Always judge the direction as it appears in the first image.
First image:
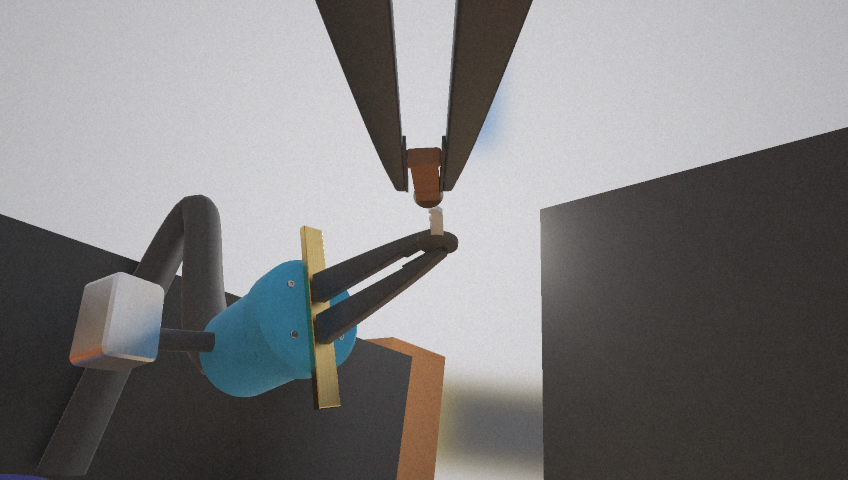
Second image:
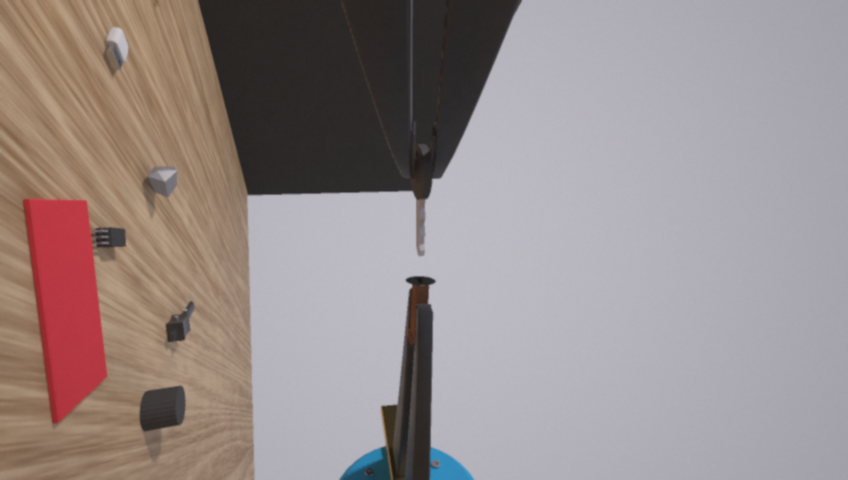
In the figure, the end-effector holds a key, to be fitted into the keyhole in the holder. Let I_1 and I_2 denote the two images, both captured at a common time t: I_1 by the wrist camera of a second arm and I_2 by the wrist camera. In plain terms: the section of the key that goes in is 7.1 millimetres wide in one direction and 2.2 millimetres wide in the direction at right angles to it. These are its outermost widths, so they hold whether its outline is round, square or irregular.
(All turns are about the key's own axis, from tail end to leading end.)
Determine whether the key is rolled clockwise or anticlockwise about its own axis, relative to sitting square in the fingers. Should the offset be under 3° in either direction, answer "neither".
clockwise

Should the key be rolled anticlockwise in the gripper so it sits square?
yes
